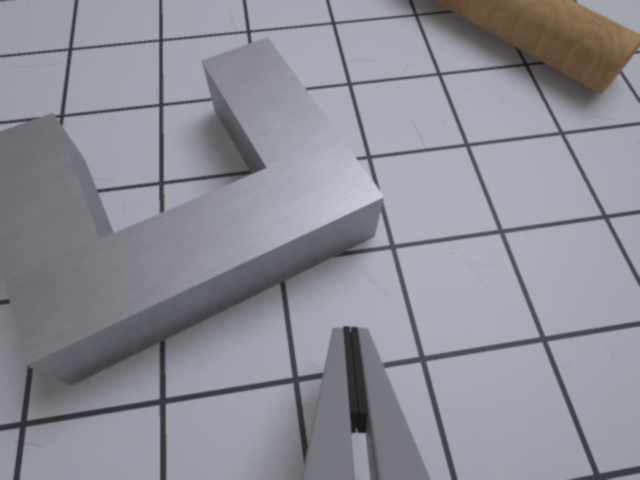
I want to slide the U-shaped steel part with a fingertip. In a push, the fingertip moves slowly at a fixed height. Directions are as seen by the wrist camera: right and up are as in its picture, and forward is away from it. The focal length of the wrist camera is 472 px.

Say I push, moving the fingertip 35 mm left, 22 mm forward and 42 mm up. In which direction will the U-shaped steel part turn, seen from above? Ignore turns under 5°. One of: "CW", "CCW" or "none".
CCW

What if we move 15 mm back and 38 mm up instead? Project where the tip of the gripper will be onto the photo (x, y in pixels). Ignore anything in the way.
(353, 206)

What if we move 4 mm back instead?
(350, 338)

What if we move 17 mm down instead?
(349, 390)

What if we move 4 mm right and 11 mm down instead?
(363, 372)

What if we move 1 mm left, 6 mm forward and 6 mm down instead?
(345, 349)
